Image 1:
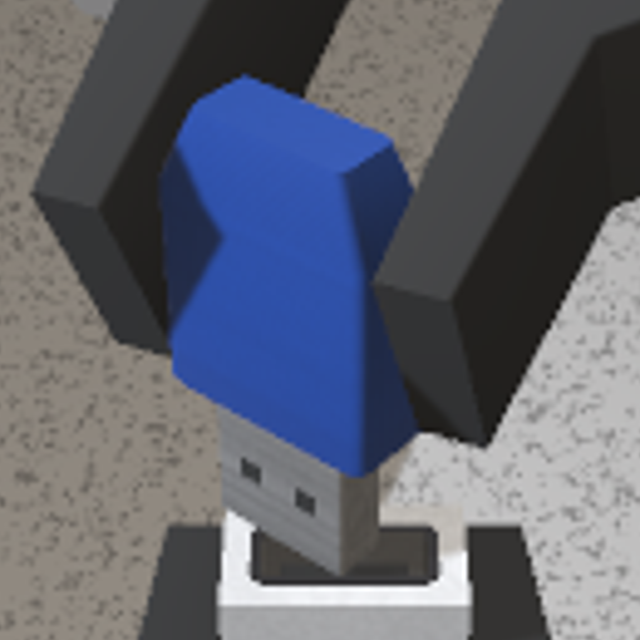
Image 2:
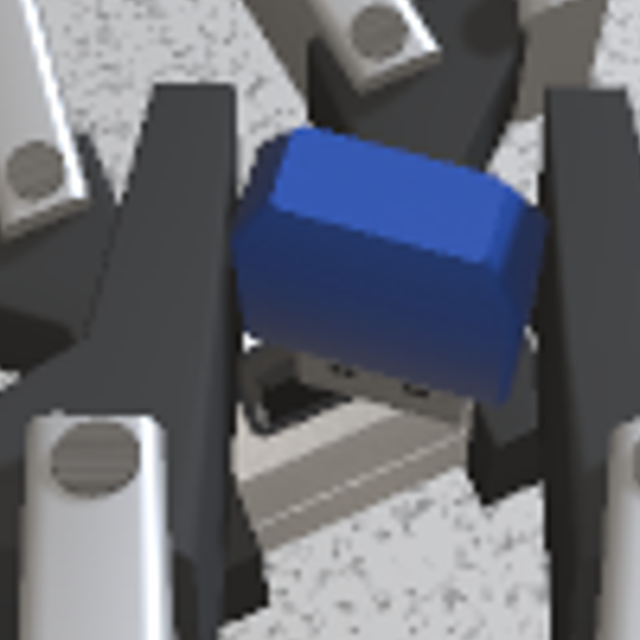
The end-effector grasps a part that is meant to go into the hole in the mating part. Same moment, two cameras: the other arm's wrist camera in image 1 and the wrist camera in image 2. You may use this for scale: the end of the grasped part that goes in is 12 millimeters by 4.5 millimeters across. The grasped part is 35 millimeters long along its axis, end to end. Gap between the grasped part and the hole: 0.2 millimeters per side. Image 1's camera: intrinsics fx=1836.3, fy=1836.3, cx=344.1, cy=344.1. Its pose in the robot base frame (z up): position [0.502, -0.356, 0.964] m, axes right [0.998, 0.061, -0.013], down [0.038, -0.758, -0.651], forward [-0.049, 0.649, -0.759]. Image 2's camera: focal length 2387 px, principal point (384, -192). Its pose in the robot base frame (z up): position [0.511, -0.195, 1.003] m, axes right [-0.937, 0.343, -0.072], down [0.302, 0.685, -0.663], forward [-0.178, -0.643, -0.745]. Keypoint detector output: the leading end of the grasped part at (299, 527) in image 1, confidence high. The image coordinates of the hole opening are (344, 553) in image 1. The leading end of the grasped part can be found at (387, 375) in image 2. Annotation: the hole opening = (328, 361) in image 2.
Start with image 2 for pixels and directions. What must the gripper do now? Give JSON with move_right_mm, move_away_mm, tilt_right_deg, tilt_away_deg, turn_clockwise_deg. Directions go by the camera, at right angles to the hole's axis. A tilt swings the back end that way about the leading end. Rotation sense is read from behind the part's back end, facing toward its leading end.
{"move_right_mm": -4.2, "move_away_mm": 1.2, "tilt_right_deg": 0, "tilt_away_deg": 0, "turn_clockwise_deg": -40}

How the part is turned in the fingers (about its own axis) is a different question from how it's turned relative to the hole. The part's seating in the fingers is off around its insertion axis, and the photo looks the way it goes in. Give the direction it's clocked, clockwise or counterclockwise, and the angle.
clockwise, 15°

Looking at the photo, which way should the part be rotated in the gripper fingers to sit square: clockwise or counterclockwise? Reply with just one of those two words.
counterclockwise
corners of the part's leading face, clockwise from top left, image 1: (221, 508), (260, 478), (379, 547), (340, 579)
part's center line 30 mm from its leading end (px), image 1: (292, 193)
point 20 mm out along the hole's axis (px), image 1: (344, 340)
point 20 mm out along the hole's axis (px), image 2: (322, 266)
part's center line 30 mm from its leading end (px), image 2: (388, 225)
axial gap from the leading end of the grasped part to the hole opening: 0 mm
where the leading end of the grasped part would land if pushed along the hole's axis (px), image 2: (387, 376)
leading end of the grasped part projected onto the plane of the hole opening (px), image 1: (299, 529)

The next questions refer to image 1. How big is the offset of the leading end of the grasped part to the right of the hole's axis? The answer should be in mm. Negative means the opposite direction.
-3

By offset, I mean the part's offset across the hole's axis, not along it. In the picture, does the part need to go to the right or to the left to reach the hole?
It needs to go to the right.
